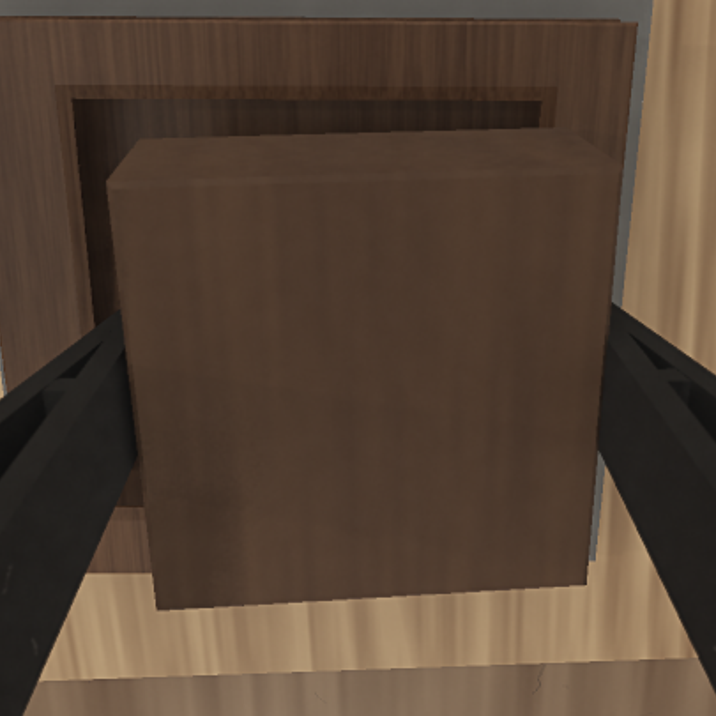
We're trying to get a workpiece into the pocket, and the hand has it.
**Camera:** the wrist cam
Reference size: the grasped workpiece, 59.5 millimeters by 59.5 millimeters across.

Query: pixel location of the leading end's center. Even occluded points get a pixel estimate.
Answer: [358, 328]
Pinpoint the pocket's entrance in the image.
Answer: [310, 321]
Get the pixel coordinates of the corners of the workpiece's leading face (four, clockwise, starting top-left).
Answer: [146, 142], [559, 131], [537, 483], [182, 502]
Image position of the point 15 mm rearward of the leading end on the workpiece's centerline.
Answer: [366, 370]
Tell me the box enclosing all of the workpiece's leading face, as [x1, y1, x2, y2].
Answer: [146, 131, 559, 502]
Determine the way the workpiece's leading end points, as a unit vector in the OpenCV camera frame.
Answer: [-0.07, -0.36, 0.93]
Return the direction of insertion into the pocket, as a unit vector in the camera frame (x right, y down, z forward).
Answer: [-0.01, -0.34, 0.94]
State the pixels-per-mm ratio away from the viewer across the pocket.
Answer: 6.1
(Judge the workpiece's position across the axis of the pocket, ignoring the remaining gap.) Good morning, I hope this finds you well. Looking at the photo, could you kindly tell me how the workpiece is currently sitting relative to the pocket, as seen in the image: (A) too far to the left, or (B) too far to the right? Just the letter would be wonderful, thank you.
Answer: B
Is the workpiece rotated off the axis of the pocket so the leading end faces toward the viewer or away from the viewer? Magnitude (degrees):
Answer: 1° toward
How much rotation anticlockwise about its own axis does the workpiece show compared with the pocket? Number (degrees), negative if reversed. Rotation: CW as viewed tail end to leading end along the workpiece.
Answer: 1
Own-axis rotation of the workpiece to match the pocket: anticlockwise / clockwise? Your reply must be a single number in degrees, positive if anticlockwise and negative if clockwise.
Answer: -1
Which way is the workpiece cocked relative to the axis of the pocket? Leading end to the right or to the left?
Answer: left
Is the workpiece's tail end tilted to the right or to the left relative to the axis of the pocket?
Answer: right
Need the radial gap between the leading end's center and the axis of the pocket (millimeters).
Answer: 7
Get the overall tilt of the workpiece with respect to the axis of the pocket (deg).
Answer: 4
